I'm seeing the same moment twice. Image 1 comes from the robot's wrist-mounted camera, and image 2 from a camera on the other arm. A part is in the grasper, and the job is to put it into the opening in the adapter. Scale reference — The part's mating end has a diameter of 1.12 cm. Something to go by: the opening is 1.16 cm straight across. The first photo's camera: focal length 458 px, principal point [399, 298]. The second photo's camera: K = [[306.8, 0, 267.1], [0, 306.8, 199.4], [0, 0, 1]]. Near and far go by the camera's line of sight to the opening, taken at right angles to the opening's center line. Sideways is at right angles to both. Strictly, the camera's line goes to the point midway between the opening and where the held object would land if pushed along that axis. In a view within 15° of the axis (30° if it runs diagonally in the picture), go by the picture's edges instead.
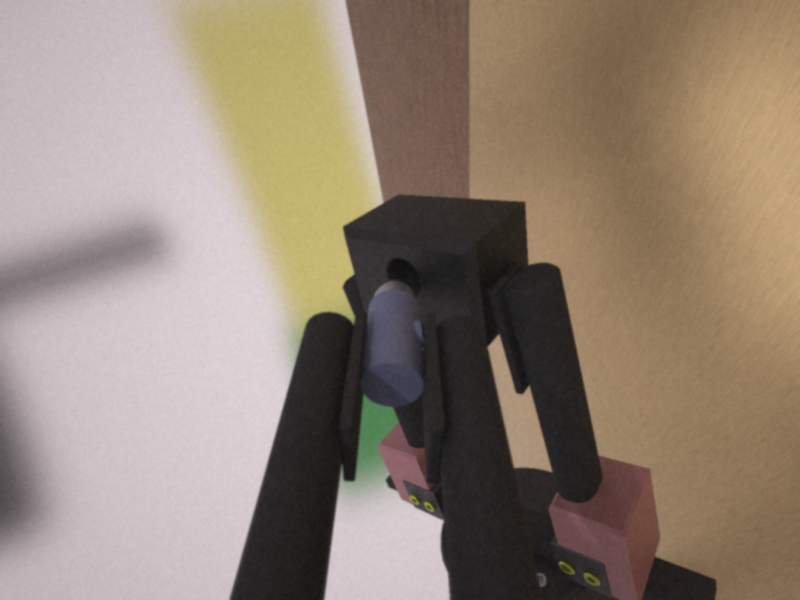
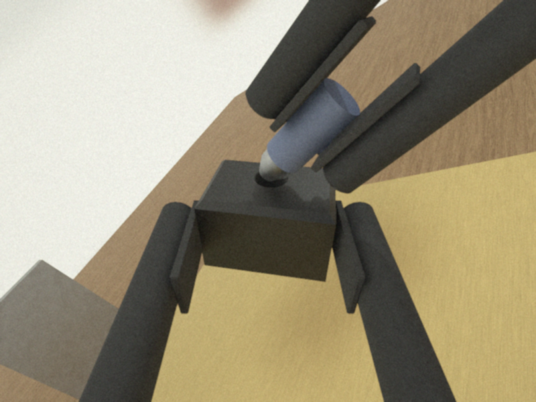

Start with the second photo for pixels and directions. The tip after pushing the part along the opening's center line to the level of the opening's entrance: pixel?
[266, 180]
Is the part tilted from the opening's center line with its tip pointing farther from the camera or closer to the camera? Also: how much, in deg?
14 deg farther
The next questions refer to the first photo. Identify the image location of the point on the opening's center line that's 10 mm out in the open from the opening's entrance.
[380, 295]
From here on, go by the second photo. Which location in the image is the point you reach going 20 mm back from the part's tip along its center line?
[303, 136]
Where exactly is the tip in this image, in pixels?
[266, 173]
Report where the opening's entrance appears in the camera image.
[271, 177]
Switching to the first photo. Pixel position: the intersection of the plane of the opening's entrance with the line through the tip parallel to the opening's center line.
[401, 283]
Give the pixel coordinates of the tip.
[395, 288]
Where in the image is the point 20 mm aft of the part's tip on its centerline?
[393, 335]
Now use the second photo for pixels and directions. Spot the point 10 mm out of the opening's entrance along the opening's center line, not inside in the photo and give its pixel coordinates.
[271, 152]
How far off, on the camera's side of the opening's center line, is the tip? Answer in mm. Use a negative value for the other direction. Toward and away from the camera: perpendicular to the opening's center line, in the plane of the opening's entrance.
+2.0
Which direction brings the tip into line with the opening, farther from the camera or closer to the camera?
farther
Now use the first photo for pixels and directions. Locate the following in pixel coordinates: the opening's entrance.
[403, 277]
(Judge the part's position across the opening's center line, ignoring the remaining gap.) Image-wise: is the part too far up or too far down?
Too far down
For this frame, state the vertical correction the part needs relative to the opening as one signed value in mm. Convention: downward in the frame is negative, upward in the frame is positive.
+1.0 mm
